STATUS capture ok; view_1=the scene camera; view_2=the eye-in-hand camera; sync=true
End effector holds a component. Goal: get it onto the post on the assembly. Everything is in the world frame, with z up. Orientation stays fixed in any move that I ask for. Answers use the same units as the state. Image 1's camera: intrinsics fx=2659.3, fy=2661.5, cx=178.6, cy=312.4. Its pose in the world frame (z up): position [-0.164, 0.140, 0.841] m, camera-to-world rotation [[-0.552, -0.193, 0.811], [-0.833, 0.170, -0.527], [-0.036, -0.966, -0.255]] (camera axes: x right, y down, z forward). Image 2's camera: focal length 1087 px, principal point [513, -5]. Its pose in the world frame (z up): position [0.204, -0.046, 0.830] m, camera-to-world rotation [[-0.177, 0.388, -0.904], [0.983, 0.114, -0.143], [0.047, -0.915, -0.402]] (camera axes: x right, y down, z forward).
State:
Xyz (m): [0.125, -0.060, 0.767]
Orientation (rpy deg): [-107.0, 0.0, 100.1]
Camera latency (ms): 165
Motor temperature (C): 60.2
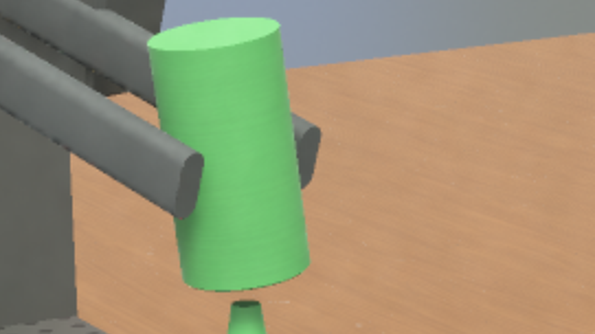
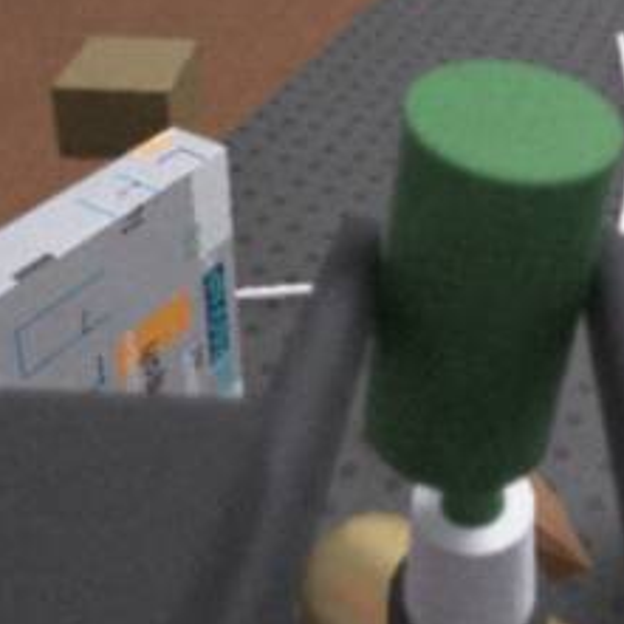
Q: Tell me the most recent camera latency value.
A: 165 ms

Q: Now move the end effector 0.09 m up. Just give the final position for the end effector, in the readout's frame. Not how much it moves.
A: [0.125, -0.060, 0.857]

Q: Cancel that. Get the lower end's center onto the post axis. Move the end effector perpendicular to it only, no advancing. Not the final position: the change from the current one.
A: [-0.002, 0.002, 0.000]
